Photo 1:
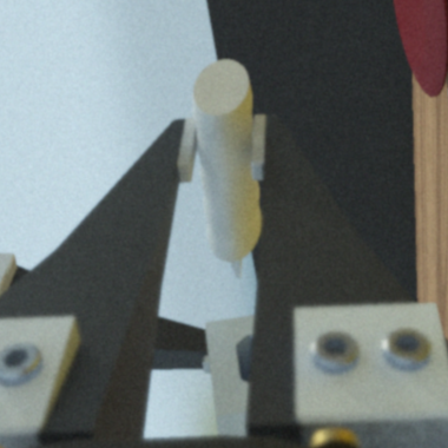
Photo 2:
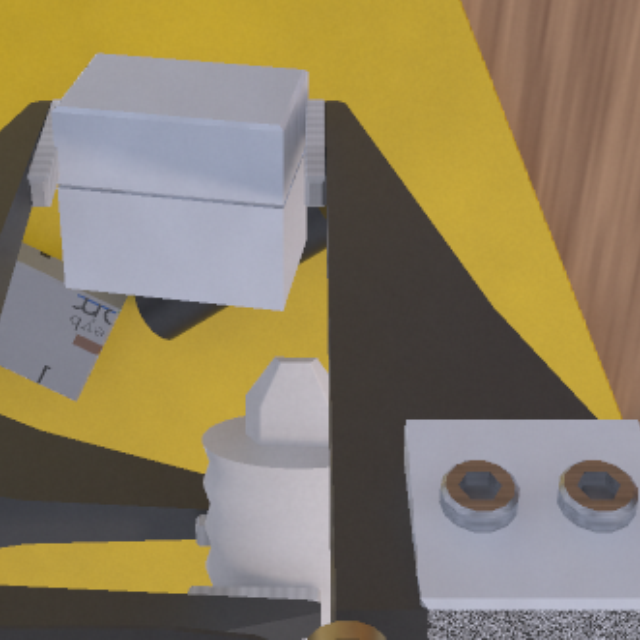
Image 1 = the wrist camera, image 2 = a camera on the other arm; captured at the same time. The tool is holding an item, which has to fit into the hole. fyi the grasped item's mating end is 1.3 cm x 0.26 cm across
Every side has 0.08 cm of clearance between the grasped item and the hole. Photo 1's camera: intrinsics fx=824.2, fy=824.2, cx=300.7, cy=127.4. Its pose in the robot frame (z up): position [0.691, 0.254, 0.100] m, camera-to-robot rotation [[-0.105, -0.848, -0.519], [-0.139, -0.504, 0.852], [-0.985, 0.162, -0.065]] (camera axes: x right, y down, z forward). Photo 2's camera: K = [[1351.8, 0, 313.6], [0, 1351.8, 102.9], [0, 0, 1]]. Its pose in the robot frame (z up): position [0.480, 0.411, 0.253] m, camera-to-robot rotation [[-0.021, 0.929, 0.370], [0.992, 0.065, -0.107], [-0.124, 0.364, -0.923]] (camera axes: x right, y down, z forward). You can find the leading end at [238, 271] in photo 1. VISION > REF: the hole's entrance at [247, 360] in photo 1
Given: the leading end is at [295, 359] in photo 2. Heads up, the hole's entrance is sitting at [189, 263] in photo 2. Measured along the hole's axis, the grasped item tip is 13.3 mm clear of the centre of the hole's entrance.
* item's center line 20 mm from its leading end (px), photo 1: [231, 195]
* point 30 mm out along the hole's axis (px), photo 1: [237, 249]
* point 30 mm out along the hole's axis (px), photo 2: [195, 454]
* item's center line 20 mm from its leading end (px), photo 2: [294, 482]
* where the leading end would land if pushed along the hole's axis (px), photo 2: [296, 271]
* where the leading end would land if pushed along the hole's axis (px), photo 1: [243, 316]
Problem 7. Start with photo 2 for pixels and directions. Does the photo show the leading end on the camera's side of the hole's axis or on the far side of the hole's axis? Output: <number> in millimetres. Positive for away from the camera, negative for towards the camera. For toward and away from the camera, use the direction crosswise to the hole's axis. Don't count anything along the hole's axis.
-2.3
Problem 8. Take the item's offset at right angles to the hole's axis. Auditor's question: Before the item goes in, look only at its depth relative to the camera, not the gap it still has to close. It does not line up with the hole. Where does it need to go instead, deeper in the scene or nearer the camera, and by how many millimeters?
Deeper in the scene, 2.3 mm
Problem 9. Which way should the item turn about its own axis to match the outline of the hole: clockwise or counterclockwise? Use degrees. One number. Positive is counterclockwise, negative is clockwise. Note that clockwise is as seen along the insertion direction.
9
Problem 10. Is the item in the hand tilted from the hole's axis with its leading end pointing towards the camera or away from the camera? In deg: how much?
0 degrees
